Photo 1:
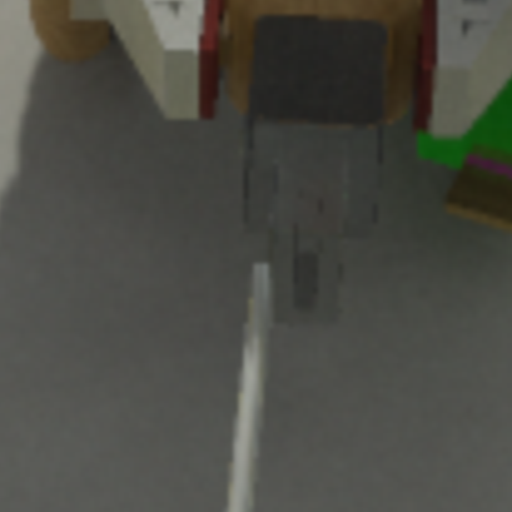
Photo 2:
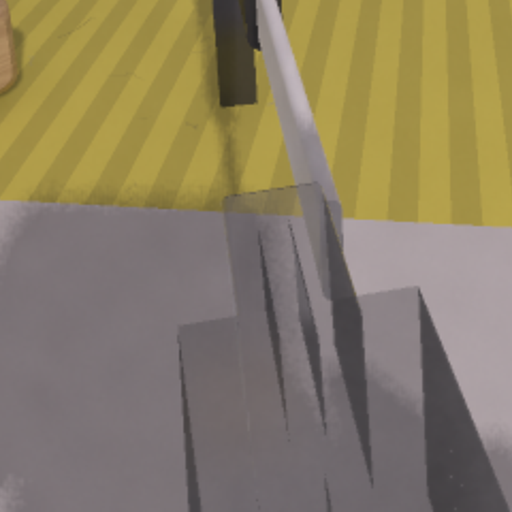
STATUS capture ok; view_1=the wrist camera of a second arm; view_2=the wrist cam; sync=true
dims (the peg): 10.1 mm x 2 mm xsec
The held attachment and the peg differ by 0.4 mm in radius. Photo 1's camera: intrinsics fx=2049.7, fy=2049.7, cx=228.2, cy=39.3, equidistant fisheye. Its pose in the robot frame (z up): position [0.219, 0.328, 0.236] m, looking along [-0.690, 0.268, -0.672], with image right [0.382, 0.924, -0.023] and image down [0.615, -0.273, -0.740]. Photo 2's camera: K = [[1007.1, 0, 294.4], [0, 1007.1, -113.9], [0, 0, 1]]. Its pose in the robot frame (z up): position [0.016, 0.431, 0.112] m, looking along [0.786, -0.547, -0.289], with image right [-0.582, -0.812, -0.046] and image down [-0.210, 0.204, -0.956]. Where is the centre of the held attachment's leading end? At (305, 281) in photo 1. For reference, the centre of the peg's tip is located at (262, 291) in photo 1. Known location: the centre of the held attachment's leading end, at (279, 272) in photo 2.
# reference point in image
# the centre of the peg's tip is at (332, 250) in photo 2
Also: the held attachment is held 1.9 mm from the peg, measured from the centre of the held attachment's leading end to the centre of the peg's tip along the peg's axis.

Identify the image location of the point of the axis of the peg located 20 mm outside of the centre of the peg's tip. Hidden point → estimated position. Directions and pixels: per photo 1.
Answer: (274, 167)

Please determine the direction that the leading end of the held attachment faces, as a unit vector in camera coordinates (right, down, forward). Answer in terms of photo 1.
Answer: [-0.08, 0.67, -0.74]

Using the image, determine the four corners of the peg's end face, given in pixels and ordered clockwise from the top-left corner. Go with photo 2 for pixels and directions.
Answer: (318, 202), (341, 199), (345, 297), (323, 300)

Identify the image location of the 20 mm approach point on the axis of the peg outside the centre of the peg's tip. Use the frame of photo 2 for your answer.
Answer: (384, 435)

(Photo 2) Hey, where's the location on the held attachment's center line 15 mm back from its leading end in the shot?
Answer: (308, 410)

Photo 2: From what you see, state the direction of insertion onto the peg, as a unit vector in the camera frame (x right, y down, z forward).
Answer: [-0.14, -0.28, 0.95]

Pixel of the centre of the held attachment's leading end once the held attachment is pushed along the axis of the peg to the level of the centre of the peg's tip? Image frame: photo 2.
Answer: (276, 258)

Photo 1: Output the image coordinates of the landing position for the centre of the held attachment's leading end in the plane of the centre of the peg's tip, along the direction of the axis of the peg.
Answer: (304, 293)

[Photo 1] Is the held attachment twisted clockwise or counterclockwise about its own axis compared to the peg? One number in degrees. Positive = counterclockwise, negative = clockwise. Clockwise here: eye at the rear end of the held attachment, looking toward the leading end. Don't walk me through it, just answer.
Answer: 2

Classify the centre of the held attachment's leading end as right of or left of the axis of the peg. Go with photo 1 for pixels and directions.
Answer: right

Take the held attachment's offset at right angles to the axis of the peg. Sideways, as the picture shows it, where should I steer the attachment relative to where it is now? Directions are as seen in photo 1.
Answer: Further left

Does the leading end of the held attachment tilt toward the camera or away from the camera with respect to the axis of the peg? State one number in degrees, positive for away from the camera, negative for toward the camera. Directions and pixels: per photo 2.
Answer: 0

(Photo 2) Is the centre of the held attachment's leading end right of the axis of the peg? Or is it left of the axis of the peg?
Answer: left

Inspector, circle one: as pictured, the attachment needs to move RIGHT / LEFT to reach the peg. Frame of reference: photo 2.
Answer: Right
